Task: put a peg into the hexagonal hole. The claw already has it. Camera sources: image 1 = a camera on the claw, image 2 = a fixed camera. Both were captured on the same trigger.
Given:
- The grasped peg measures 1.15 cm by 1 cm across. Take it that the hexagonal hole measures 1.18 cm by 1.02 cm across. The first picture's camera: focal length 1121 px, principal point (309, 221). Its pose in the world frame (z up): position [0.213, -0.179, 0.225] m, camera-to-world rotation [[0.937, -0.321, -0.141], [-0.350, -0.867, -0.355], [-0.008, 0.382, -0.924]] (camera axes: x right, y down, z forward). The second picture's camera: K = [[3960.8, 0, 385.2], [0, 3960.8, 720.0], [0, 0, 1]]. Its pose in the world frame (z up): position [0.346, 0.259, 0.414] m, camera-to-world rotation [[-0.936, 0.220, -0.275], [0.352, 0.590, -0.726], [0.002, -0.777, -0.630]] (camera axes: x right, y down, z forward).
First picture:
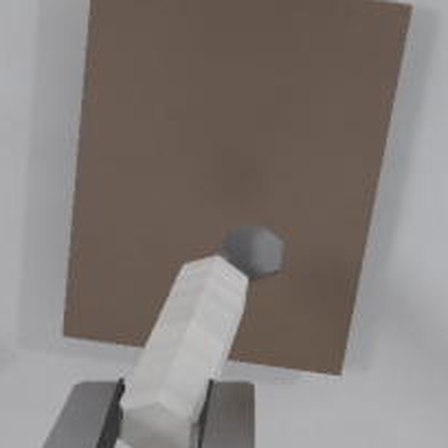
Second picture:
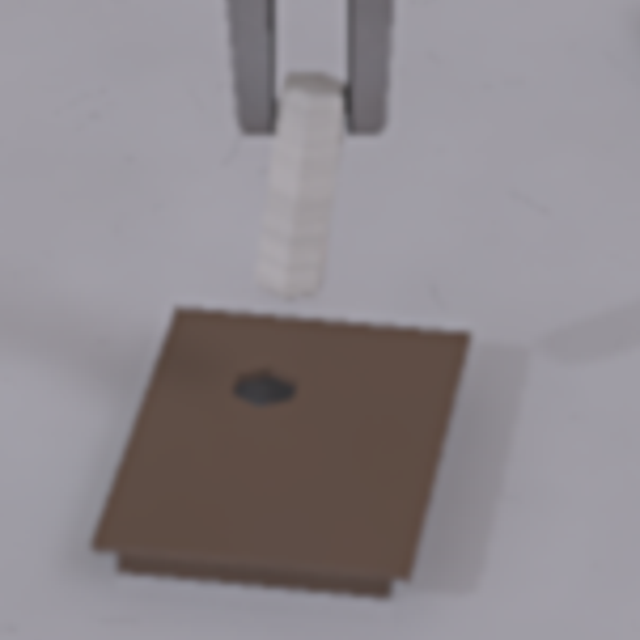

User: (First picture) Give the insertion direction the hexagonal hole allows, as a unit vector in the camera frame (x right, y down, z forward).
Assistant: [0.01, -0.38, 0.92]
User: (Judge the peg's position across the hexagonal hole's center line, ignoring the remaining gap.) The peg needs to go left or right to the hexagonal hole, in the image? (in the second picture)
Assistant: Left
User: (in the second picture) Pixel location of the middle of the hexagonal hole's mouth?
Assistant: (265, 387)
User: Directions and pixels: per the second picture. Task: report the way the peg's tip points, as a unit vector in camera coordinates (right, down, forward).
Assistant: [-0.13, 0.84, 0.53]
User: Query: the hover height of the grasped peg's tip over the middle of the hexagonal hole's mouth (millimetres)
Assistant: 22.9
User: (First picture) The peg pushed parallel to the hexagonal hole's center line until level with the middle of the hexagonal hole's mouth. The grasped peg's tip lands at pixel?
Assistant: (226, 226)
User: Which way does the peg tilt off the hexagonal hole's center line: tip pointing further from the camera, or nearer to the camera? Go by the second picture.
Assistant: Nearer
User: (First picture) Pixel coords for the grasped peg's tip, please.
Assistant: (214, 284)
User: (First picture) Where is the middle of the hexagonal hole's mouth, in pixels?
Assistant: (251, 253)
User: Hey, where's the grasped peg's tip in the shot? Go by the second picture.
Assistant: (288, 285)
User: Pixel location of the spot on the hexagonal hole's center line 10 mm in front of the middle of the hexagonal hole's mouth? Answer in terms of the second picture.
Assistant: (264, 335)
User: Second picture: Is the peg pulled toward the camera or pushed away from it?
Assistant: pulled
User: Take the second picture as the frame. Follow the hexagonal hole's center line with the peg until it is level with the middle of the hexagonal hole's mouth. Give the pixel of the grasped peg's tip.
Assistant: (290, 404)
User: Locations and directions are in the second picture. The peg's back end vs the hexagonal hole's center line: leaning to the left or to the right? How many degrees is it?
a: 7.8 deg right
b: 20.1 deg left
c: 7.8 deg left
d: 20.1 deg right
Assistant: a
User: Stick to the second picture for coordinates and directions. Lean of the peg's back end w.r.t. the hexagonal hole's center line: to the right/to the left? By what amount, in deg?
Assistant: 7.8 deg right
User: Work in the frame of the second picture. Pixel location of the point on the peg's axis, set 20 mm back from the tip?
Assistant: (304, 170)
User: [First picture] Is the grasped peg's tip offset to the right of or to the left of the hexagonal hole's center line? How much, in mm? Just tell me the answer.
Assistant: 5.1 mm left
